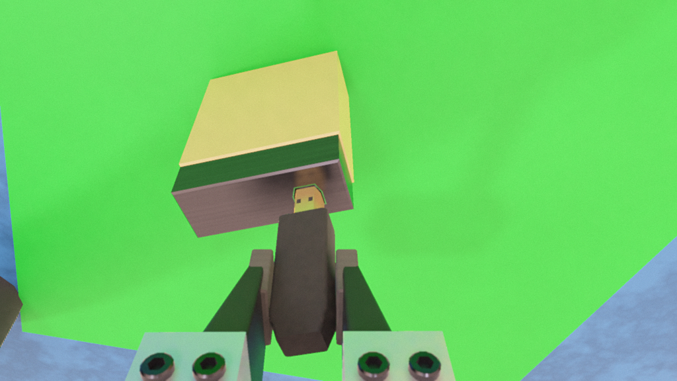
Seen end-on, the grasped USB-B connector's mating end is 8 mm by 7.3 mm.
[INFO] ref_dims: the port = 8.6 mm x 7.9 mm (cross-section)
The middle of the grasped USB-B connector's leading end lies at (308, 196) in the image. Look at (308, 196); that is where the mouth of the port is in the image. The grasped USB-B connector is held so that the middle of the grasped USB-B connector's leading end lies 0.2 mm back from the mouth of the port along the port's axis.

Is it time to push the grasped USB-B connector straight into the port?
Yes. It's lined up and straight, so guide it straight in.

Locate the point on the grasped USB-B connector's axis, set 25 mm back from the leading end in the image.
(305, 257)

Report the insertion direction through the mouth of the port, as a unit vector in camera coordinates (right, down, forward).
[-0.01, -0.64, 0.77]

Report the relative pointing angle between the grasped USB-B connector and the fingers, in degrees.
10

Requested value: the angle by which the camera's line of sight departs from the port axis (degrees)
41

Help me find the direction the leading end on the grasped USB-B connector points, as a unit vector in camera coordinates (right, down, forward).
[-0.02, -0.64, 0.77]

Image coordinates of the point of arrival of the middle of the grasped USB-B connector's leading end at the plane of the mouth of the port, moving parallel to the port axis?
(308, 196)

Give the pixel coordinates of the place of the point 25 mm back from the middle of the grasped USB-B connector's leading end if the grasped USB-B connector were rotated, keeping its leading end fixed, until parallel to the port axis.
(305, 258)
